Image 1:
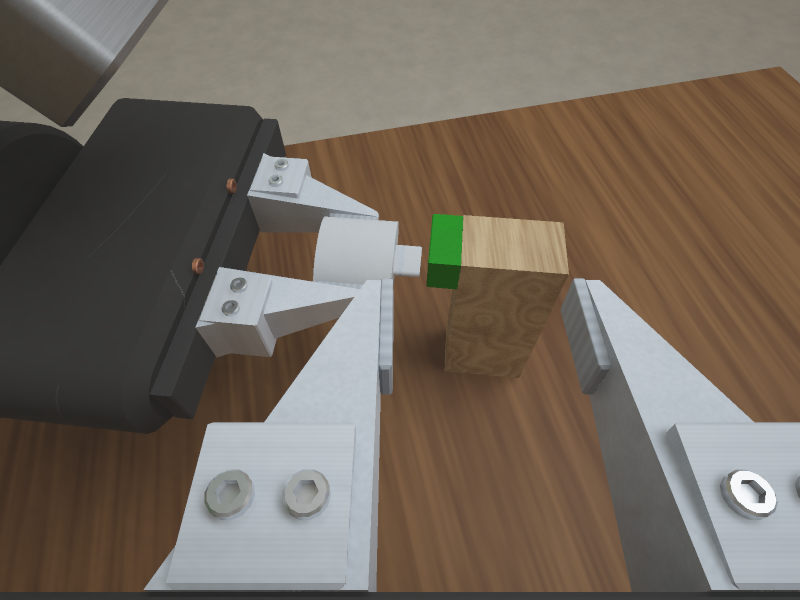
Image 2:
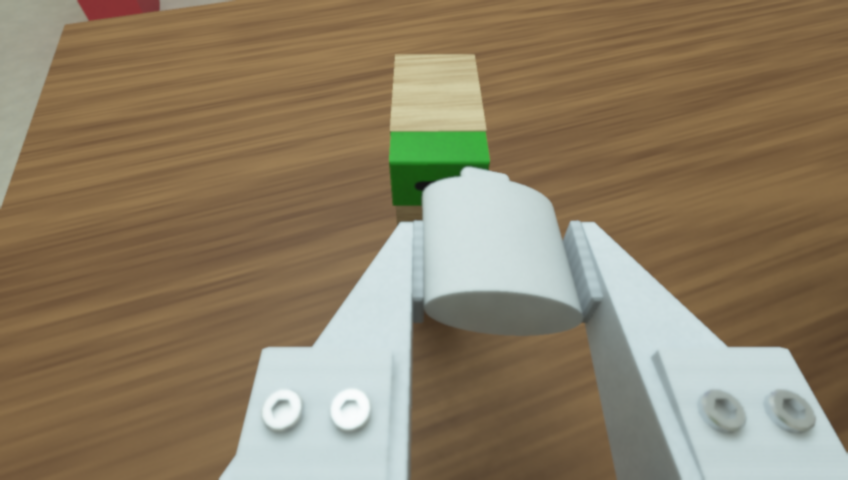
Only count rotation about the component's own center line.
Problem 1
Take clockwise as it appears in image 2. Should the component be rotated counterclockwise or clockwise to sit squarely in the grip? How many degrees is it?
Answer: Counterclockwise, 15 degrees
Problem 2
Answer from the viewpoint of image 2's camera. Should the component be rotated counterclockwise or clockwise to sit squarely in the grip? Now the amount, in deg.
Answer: Counterclockwise, 15 degrees
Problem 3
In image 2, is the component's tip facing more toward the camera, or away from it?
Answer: Away
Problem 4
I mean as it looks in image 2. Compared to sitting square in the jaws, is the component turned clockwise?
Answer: Yes
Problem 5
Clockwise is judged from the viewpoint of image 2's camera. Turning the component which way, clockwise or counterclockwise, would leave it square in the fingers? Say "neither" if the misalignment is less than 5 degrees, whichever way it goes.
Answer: Counterclockwise
